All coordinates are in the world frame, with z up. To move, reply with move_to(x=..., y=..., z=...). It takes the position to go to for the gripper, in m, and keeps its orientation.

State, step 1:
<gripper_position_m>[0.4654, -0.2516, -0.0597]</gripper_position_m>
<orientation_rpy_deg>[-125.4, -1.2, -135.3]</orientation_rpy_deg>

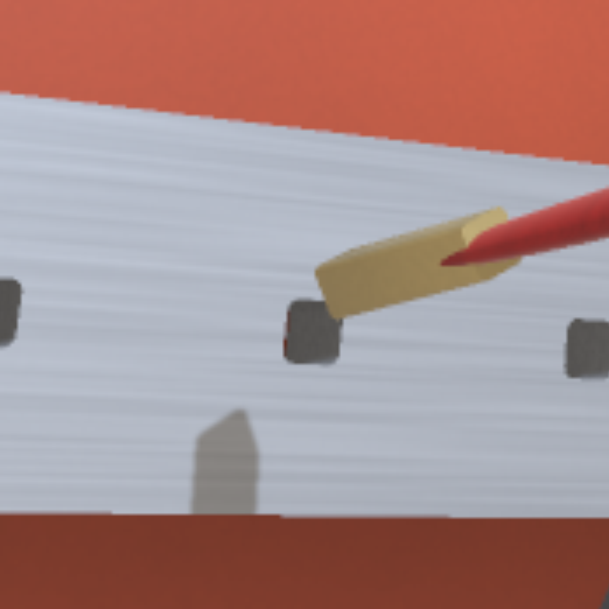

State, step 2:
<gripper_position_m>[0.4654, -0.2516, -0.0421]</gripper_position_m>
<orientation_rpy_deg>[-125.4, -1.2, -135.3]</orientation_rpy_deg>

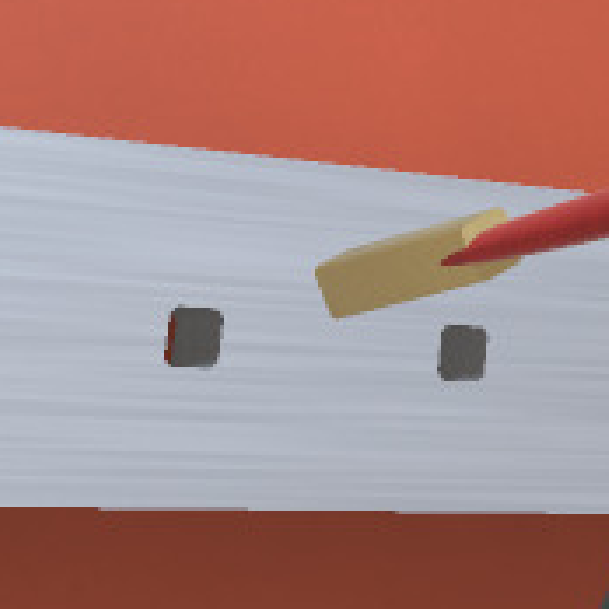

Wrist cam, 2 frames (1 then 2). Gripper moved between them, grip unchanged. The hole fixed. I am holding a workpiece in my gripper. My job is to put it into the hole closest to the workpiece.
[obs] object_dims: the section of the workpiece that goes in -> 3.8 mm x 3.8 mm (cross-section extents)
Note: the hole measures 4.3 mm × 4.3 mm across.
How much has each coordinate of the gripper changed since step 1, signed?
[0.0000, 0.0000, 0.0176]
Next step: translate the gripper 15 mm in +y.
move_to(x=0.4654, y=-0.2366, z=-0.0421)
